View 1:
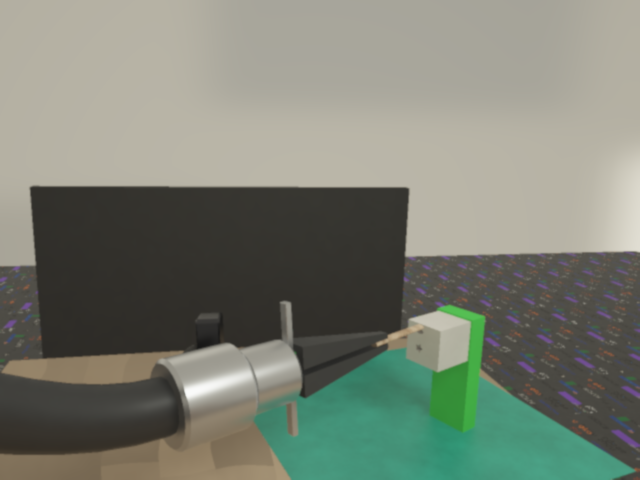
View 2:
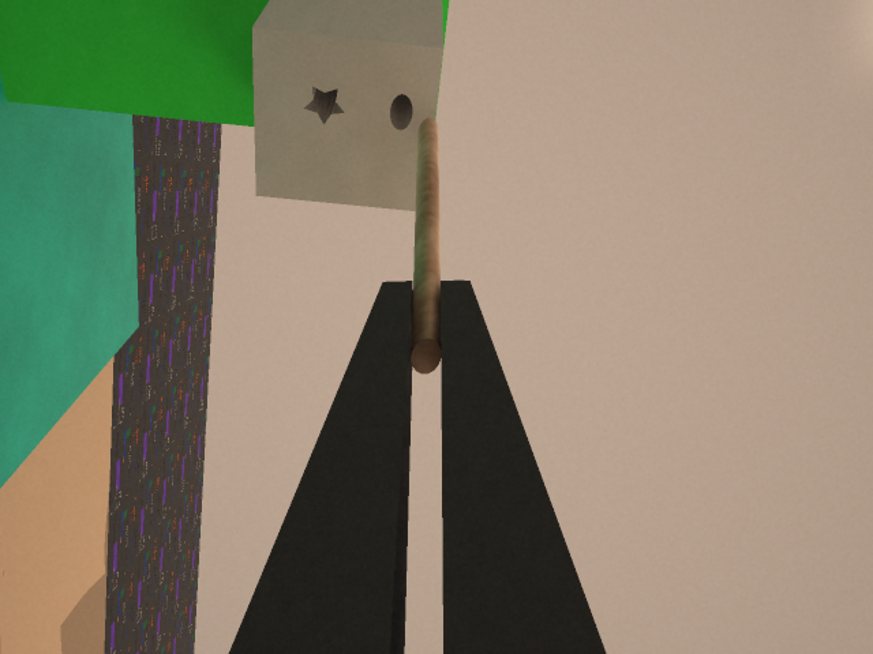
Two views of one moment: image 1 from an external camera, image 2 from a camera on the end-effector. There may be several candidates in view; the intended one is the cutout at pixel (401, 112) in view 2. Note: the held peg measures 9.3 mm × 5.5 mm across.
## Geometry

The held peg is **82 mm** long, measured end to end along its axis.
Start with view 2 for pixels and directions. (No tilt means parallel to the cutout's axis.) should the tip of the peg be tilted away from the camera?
yes

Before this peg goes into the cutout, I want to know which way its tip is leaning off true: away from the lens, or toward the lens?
Toward the lens

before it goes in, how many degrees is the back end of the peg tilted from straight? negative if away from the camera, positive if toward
-7°

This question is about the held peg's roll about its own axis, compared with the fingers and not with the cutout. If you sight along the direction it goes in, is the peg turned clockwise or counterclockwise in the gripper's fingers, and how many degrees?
Clockwise, 8 degrees

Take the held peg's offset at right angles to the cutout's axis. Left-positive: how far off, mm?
-7.3 mm

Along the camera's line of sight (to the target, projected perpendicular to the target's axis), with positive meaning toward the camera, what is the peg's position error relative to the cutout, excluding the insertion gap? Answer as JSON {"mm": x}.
{"mm": -3.8}
